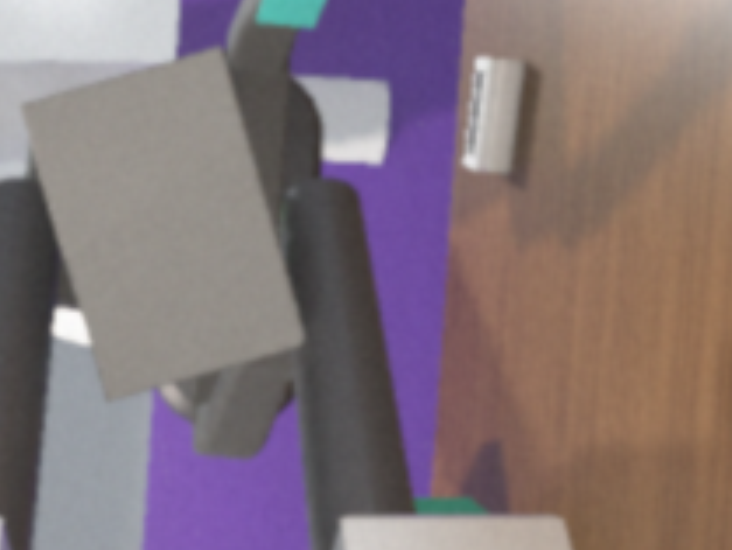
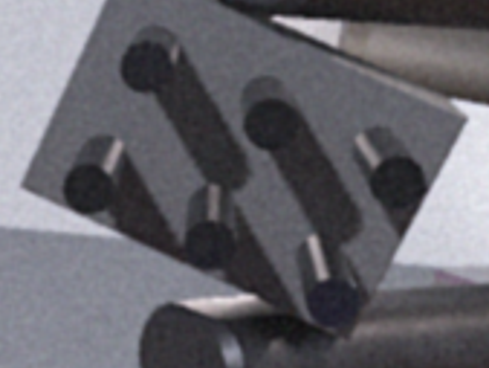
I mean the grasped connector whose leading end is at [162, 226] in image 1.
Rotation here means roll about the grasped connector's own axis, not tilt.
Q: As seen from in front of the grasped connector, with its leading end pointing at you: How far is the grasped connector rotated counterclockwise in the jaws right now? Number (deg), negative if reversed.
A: -16
